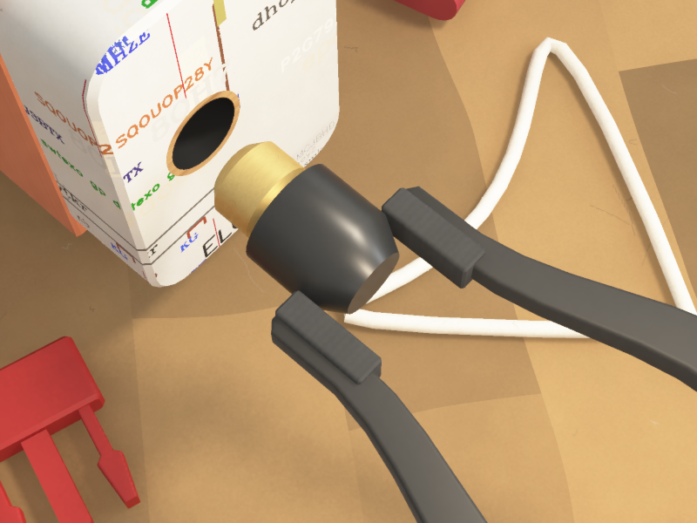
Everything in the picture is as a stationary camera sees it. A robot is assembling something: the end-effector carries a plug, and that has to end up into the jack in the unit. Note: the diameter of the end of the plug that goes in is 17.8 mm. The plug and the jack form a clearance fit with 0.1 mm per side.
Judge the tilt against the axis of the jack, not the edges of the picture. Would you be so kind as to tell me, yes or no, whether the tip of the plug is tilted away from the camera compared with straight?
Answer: No

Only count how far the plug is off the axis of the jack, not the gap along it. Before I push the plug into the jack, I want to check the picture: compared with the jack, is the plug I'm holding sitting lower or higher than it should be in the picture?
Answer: lower

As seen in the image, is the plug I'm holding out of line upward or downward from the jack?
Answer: downward

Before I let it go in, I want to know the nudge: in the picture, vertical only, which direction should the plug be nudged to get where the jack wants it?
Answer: Up

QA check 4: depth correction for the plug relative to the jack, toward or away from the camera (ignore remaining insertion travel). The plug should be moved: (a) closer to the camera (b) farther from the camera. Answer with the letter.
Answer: b

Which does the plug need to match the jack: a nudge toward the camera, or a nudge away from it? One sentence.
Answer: It needs a nudge away from the camera.

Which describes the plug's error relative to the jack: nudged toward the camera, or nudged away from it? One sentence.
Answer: It's nudged toward the camera.
